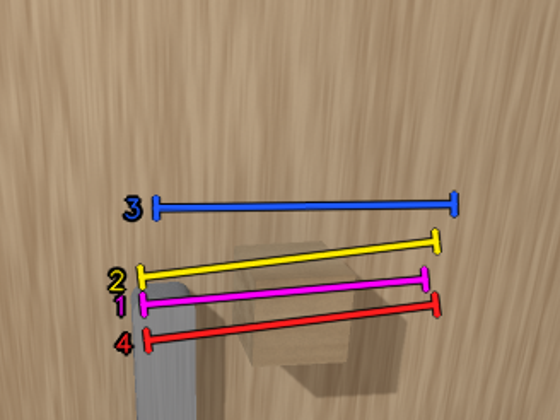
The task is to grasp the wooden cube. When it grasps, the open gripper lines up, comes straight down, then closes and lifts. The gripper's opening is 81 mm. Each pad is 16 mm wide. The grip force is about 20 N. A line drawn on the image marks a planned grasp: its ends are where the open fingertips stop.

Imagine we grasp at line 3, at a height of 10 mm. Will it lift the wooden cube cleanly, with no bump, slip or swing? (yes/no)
no
